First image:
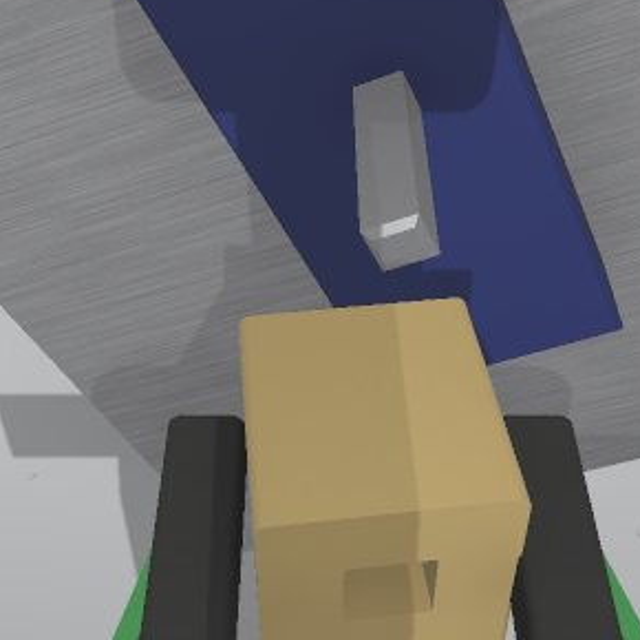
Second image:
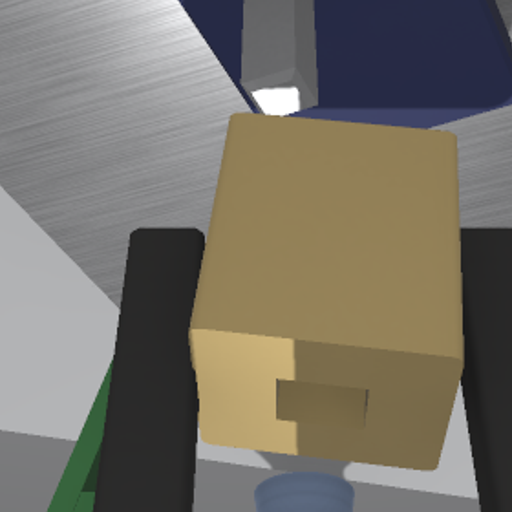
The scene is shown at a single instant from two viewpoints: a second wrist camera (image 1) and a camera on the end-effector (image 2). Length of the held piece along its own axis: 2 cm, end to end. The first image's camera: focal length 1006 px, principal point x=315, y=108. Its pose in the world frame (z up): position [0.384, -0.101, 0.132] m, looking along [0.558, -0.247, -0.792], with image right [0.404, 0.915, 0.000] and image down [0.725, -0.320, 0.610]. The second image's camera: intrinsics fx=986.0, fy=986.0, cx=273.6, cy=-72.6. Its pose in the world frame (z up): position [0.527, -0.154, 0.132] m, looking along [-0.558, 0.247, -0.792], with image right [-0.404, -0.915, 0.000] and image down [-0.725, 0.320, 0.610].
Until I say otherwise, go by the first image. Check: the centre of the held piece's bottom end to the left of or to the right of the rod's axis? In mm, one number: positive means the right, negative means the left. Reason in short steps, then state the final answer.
Leading end at x=350, y=381, rod at x=401, y=249
Gap along the axis ≈ 13.7 mm
Pushed straight on, it lands at x=347, y=271
Its miss has a component of 55.1 px to the left
Scale that way ≈ 9.83 px/mm
Offset = 55.1 / 9.83 = 5.6 mm
=> -5.6
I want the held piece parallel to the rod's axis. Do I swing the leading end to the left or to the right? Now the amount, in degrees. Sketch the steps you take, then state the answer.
Leading end at x=350, y=381
20 mm back along its center line: x=389, y=589
If it were straight, that would be at x=358, y=597
The difference has a component of 31.6 px to the right
At about 13.14 px/mm, that's 31.6 / 13.14 = 2.4 mm
Its tail end leans asin(2.4 / 20) = 7° that way, so its leading end points to the left
=> Right, 7 deg
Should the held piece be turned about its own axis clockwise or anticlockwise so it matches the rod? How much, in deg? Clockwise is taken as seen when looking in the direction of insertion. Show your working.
Across its leading end, its midline runs from x=242, y=391 to x=456, y=371
Matched to the rod, that would run from x=253, y=419 to x=450, y=342
So it's rolled about 24° clockwise
=> Anticlockwise, 24 deg
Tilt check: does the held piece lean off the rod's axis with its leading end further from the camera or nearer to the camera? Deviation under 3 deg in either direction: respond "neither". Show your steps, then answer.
If it were straight, the held piece would be seen about 53° from end-on
It's seen about 51° from end-on
Its tail end leans 53 - 51 = 2° nearer to the camera, so its leading end points further from the camera
=> neither
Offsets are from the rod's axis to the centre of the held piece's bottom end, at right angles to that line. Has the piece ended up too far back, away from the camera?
Yes
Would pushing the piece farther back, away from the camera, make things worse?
Yes
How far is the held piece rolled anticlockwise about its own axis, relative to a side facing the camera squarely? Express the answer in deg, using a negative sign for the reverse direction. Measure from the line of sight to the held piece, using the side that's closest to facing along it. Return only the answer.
-8
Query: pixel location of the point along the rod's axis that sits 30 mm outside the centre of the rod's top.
x=427, y=529
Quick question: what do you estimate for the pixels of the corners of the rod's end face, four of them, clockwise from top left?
x=371, y=240, x=414, y=227, x=430, y=257, x=388, y=270
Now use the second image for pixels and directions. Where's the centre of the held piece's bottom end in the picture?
x=338, y=186
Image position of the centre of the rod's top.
x=280, y=100
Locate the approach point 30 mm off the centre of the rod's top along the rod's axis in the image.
x=281, y=373
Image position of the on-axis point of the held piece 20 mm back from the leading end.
x=321, y=403
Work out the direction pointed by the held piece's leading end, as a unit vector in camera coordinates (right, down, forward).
[0.12, -0.64, 0.76]
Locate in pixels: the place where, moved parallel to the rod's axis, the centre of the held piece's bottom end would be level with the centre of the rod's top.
x=331, y=79
